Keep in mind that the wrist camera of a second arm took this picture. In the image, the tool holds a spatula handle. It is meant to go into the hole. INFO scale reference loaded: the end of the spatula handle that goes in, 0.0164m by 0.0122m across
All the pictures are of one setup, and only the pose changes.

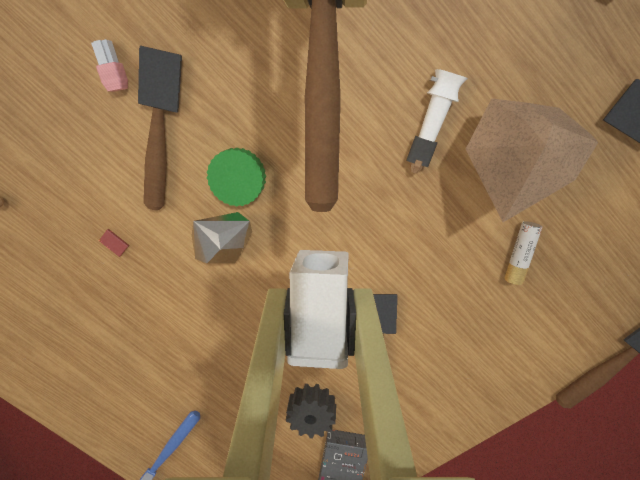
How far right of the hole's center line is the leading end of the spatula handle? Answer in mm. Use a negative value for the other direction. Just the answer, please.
0.0
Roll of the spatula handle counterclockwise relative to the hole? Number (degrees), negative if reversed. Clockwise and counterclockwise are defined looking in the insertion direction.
0
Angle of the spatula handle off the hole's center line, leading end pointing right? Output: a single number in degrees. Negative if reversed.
0
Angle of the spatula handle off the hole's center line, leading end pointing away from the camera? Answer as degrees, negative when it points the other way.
0
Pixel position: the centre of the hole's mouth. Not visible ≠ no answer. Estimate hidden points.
[321, 261]
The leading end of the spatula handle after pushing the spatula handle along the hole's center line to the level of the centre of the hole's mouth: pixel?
[321, 261]

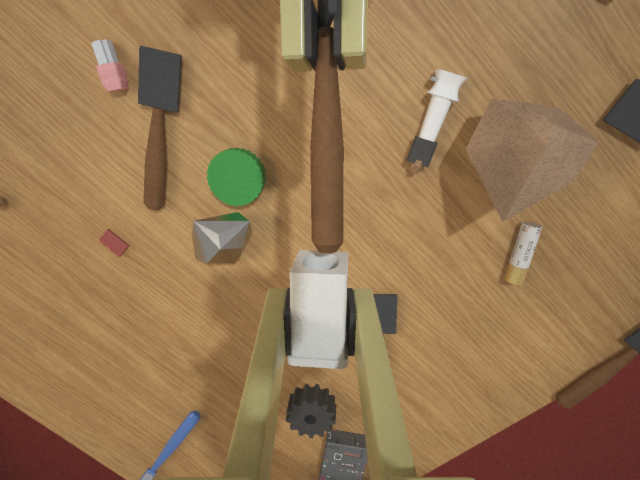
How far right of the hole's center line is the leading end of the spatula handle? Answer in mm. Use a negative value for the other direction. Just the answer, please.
2.4
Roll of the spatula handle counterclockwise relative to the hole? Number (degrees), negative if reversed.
12
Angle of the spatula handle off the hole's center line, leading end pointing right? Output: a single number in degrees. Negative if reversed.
1
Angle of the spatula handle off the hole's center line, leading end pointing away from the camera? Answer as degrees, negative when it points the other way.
-6
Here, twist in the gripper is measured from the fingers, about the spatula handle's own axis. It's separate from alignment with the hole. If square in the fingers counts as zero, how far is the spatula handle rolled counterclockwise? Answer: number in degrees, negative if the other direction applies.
15
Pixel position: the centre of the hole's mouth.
[321, 261]
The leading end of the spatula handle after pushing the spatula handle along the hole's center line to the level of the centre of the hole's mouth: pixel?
[327, 259]

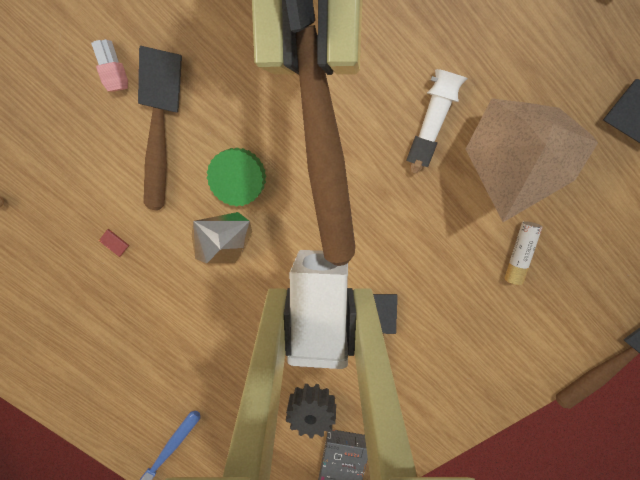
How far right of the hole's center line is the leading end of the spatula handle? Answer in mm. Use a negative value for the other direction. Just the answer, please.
7.9
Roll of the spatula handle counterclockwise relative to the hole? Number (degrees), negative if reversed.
-2
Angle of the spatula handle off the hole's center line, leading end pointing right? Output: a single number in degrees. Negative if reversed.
9
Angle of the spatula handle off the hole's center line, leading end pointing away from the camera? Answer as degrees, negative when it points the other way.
15
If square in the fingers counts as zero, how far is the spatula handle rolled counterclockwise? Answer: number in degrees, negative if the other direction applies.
1
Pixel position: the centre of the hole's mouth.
[321, 261]
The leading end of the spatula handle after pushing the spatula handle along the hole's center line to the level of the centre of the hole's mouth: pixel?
[340, 262]

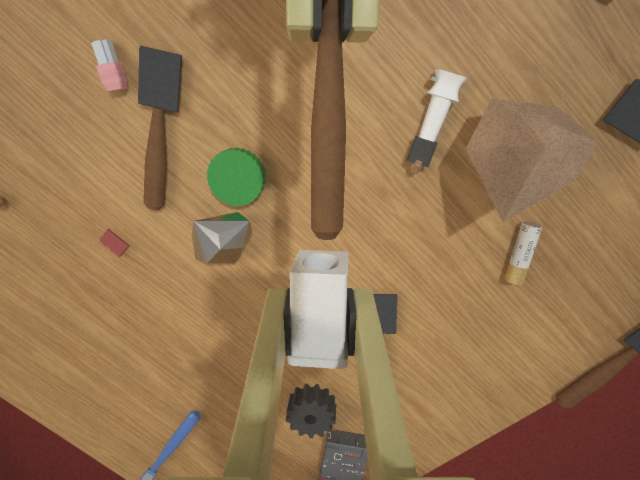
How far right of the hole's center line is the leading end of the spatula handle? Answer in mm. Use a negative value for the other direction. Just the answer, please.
2.2
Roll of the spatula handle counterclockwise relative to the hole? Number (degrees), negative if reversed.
-1
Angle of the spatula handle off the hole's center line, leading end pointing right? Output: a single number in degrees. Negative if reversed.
0
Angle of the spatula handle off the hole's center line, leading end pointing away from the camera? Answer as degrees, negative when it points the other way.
0
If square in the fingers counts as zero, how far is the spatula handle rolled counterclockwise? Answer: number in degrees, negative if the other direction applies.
-9
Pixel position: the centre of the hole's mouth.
[321, 261]
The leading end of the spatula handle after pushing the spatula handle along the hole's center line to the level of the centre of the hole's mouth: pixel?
[326, 261]

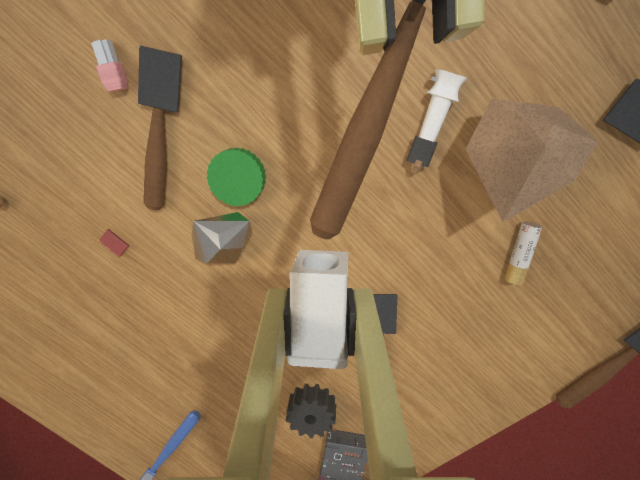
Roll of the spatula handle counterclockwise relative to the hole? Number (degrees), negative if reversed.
3
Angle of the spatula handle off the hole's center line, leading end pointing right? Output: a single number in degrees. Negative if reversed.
-21
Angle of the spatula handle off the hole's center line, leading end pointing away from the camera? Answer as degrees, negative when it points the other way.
2
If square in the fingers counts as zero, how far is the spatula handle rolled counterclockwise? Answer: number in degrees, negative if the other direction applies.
3
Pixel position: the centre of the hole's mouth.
[321, 261]
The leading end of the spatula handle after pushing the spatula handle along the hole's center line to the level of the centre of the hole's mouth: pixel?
[321, 264]

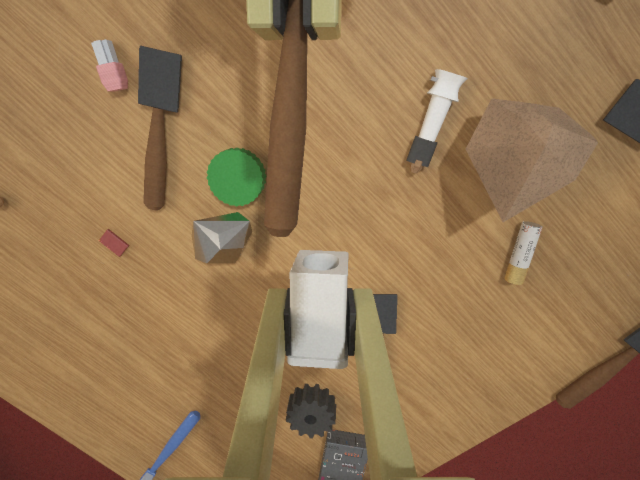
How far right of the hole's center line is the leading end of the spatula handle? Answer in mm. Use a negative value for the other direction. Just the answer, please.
-16.0
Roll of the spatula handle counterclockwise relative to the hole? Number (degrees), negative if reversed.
0
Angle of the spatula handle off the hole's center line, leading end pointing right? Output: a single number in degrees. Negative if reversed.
-6
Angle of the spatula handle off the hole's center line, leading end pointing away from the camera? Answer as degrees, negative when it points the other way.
1
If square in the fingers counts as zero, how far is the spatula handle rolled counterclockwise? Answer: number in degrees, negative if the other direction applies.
0
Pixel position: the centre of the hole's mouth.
[321, 261]
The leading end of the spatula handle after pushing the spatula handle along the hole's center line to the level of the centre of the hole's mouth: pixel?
[280, 261]

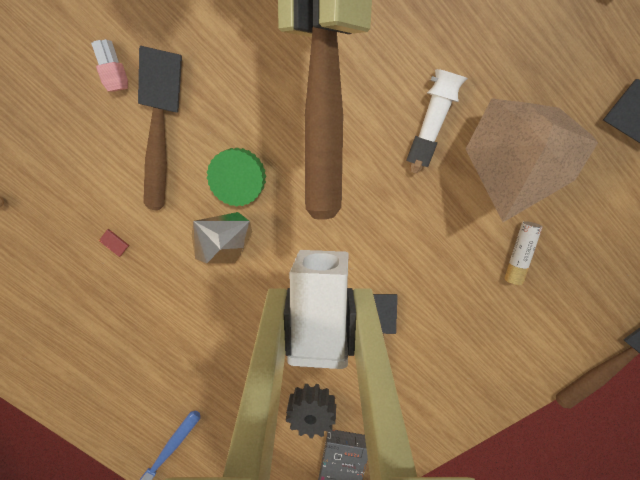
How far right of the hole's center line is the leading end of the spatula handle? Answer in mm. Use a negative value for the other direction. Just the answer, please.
0.8
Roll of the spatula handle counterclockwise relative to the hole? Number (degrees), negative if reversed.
-35
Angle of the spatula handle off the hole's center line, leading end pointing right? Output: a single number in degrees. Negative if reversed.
0
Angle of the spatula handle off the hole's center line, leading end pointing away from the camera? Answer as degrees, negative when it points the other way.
-4
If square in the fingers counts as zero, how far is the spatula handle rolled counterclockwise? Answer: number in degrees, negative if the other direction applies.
0
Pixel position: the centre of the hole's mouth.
[321, 261]
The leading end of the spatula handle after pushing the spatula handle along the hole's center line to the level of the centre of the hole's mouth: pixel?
[323, 252]

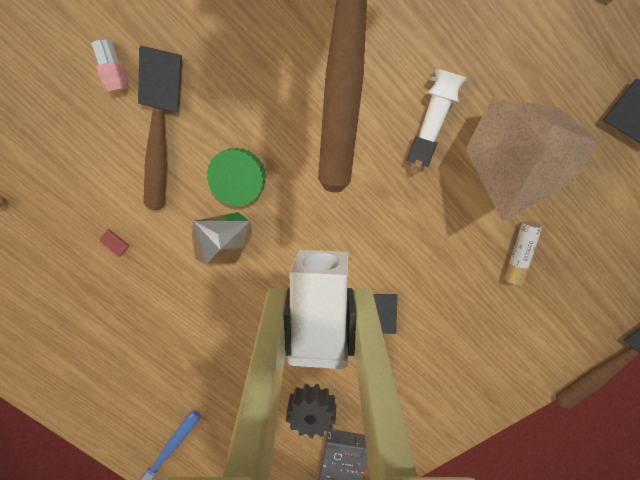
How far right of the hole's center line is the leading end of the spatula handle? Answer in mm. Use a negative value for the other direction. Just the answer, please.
4.5
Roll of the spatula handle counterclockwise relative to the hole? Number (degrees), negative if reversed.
0
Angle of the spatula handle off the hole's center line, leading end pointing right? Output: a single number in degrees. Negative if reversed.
-4
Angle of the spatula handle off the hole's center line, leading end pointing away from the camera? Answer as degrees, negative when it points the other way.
14
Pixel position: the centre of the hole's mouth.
[321, 261]
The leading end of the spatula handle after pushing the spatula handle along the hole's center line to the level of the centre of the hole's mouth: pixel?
[332, 259]
